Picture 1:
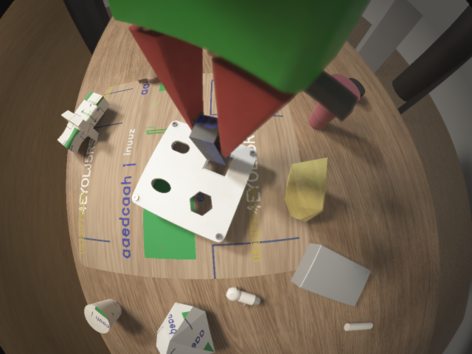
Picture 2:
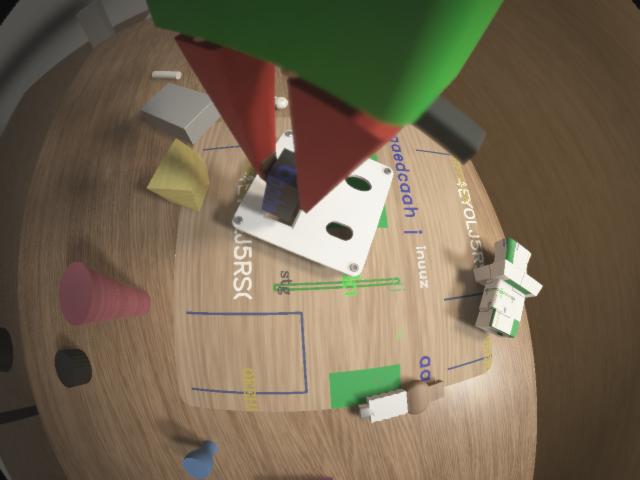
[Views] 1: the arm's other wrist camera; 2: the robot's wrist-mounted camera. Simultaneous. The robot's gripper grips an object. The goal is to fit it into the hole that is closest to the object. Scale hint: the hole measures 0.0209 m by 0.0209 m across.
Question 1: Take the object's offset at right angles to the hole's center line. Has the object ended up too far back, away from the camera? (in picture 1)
Yes
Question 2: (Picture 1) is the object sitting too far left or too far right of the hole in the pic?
too far right
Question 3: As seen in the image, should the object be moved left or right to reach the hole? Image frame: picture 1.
Left
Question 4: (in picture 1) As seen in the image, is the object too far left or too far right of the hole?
Too far right
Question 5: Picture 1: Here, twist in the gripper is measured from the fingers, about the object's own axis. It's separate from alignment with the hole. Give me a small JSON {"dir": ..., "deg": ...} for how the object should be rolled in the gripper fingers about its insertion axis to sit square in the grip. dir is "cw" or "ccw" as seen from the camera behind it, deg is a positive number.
{"dir": "cw", "deg": 19}
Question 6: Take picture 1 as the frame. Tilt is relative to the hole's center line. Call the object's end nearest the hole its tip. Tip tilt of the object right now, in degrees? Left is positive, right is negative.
-12°
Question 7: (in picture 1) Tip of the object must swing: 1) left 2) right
1
